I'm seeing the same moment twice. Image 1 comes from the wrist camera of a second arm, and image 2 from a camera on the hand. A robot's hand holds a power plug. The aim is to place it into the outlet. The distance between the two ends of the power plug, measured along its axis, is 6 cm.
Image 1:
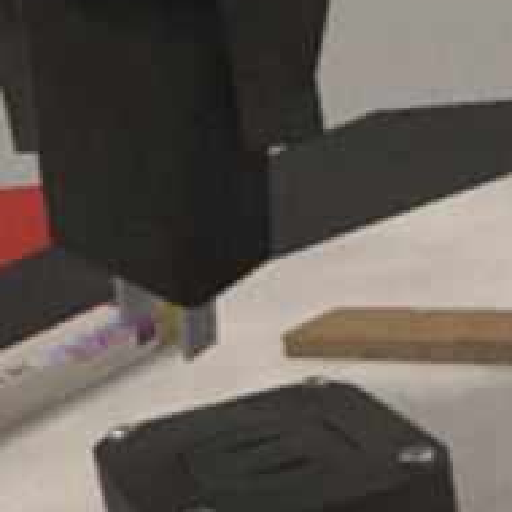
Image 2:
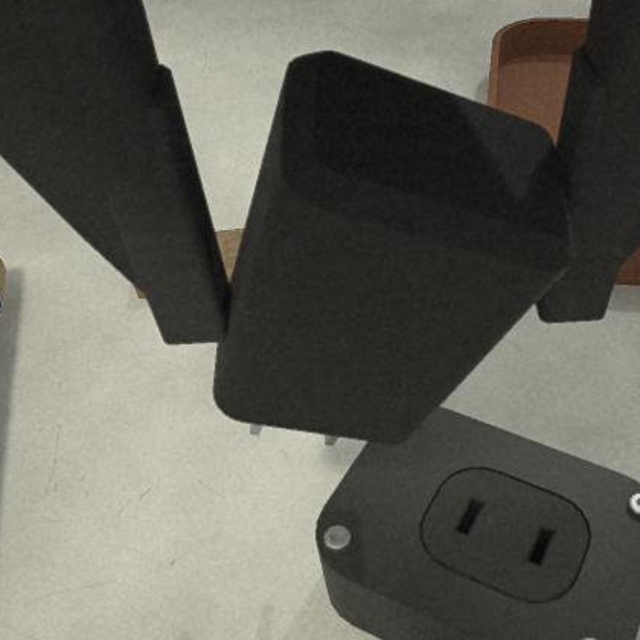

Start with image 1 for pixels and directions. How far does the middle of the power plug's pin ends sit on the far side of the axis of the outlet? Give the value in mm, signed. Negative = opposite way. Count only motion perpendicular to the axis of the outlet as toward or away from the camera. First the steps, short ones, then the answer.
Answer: Image 1: tip at (168, 335), outlet at (266, 454)
Image 2: tip at (292, 424), outlet at (505, 530)
Let g be the gap along the axis, d the offset away from image 1's camera, and s the offset to the right in image 1
s ≈ -10.2 mm
In image 1 it looks 20.7 mm out along the axis: 0.95 g + 0.32 d + 0.01 s = 20.7
In image 2 it looks -38.8 mm across the axis (right is positive): -0.93 d + 0.37 s = -38.8
Solving: g = 9.2 mm, d = 37.7 mm
So: 37.7

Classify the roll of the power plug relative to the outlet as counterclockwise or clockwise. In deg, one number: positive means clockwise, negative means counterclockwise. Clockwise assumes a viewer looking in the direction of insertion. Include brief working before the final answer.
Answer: Across its tip, its midline runs from (154, 345) to (182, 326)
Matched to the outlet, that would run from (148, 340) to (188, 331)
So it's rolled about 31° counterclockwise
So: -31

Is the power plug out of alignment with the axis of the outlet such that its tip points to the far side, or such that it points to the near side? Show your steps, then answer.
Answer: If it were straight, the power plug would be seen about 76° from end-on
It's seen about 52° from end-on
Its top leans 76 - 52 = 24° to the near side, so its tip points to the far side
So: far side

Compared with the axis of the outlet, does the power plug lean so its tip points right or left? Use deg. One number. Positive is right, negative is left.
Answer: -6

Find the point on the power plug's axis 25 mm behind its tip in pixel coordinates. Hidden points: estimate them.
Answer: (157, 198)

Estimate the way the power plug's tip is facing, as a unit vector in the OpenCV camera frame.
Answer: [-0.08, 0.78, 0.62]

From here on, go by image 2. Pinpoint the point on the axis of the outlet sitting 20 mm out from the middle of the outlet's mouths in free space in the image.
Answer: (521, 460)

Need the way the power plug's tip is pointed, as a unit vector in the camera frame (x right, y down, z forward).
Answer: [-0.37, 0.40, 0.84]

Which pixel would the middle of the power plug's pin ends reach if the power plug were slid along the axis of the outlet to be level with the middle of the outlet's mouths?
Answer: (299, 457)

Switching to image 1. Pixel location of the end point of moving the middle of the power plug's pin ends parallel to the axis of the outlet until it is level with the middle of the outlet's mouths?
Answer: (180, 393)

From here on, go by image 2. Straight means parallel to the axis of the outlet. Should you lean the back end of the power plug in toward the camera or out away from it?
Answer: away
